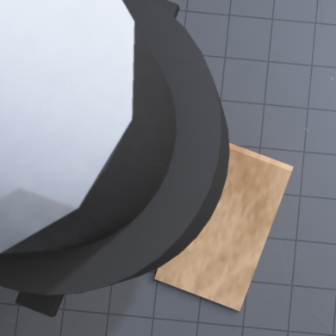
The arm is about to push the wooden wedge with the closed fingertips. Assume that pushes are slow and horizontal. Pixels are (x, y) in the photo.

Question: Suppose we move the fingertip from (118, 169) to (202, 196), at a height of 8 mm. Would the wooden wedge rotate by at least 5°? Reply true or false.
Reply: false

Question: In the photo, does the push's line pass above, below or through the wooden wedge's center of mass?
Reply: Through it

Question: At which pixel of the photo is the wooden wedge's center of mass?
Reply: (229, 205)

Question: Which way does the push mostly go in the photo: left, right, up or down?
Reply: right
